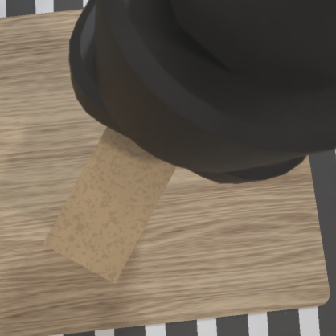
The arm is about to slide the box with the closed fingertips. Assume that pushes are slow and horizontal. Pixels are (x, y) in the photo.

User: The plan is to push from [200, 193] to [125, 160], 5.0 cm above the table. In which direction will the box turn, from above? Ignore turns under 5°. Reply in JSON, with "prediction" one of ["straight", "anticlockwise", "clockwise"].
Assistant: {"prediction": "anticlockwise"}
